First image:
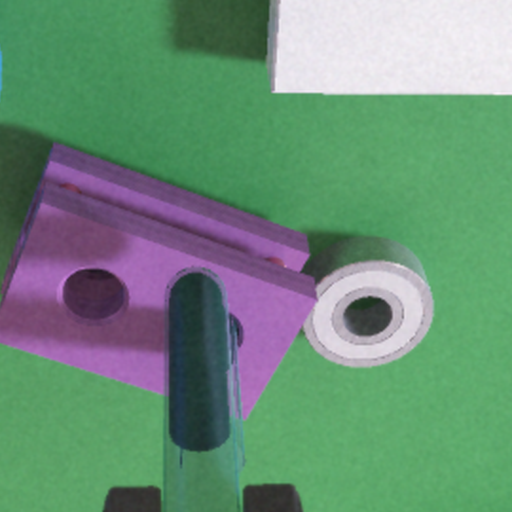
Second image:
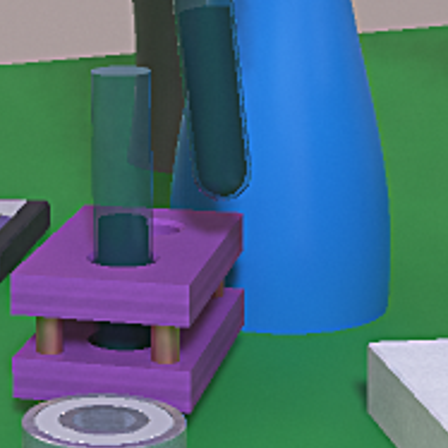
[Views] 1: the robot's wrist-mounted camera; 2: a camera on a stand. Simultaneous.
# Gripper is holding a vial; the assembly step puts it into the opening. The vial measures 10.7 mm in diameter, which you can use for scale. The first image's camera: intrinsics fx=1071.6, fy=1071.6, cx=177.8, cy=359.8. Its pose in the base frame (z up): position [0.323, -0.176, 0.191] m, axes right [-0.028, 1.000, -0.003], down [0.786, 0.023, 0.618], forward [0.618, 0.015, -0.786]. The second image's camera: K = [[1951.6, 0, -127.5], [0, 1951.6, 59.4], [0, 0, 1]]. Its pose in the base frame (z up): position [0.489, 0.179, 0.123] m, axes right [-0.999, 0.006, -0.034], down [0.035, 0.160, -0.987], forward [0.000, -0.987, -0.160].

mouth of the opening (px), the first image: (93, 297)
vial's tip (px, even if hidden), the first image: (195, 278)
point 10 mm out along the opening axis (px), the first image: (89, 329)
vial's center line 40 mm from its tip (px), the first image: (200, 455)
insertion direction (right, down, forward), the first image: [0.00, -0.62, 0.79]
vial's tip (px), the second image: (225, 199)
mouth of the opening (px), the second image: (150, 226)
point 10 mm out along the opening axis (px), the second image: (150, 176)
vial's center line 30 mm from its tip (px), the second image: (207, 39)
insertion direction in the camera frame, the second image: [0.03, 0.99, 0.16]
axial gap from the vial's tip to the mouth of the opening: 9 mm
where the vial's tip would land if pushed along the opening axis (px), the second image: (225, 249)
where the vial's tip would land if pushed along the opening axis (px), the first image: (194, 248)

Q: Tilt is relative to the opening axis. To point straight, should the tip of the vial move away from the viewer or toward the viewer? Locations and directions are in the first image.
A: away

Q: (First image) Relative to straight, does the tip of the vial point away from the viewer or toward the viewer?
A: toward

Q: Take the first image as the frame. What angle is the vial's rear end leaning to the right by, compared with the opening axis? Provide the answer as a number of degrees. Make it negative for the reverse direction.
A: 1

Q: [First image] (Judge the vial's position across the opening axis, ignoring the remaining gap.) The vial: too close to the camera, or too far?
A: Too close

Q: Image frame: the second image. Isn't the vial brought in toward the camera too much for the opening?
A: Yes

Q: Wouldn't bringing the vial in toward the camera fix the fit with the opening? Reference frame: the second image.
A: No

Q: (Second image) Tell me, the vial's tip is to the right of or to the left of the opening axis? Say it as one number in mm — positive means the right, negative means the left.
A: 14
